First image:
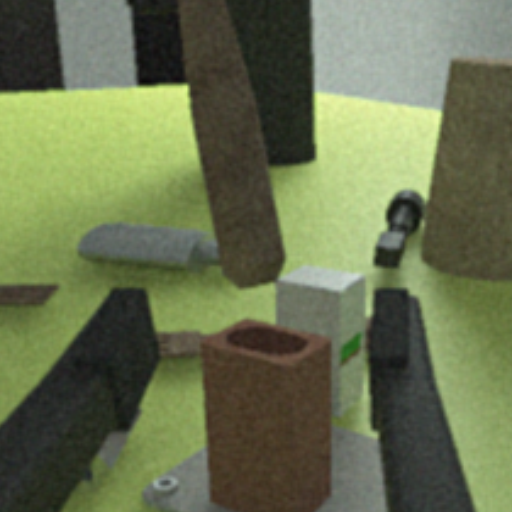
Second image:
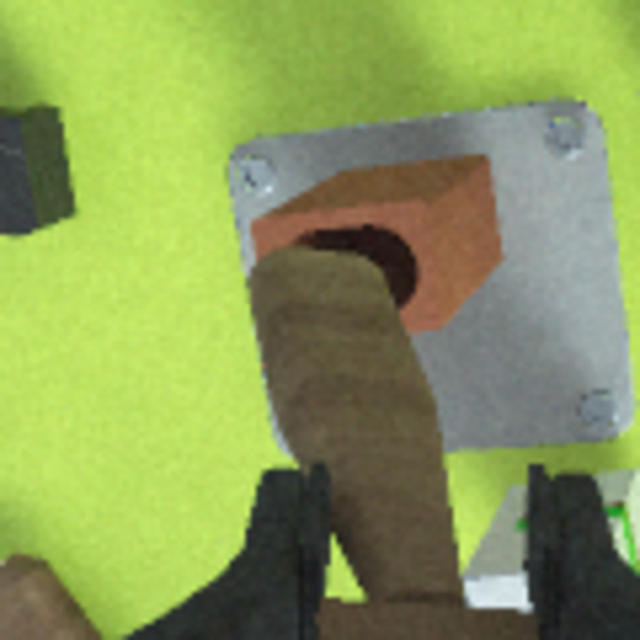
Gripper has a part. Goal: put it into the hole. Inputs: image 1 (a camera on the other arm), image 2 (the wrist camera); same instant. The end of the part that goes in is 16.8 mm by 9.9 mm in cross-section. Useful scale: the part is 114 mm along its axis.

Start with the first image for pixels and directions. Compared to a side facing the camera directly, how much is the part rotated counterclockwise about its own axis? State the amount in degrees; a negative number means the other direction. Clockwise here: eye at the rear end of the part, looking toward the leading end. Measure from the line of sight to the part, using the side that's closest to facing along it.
+32

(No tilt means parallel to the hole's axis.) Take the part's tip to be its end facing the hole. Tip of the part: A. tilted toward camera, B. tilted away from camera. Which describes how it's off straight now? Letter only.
A

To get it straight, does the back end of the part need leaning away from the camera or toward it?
Toward the camera

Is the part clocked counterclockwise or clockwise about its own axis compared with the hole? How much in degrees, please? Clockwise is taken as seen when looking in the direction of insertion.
clockwise, 19°

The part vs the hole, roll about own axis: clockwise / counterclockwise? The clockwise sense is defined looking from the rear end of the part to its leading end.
clockwise

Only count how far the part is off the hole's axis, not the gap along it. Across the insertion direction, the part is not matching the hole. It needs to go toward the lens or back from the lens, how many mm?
Back from the lens, 2 mm.

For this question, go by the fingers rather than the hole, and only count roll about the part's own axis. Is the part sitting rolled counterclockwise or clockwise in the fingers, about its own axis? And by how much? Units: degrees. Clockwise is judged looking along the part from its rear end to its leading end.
clockwise, 9°

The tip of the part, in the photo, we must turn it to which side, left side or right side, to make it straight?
left

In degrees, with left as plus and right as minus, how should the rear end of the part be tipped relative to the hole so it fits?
-10°
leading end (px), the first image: (258, 285)
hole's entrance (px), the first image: (266, 340)
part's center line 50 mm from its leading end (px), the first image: (210, 50)
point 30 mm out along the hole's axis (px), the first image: (263, 205)
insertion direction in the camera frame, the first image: [-0.04, 0.93, 0.36]
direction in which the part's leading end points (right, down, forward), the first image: [0.20, 0.98, 0.01]
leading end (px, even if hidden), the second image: (312, 277)
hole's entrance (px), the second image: (346, 274)
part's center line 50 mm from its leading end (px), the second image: (374, 466)
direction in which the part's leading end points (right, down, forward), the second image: [-0.18, -0.44, 0.88]
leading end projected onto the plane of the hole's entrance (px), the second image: (343, 255)
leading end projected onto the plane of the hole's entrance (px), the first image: (259, 344)

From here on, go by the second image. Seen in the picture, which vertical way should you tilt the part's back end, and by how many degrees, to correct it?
Up, 9°

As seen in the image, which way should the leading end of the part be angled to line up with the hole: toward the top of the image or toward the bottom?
bottom

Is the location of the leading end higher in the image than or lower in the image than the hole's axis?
higher

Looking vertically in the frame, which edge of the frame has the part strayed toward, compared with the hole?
The top edge
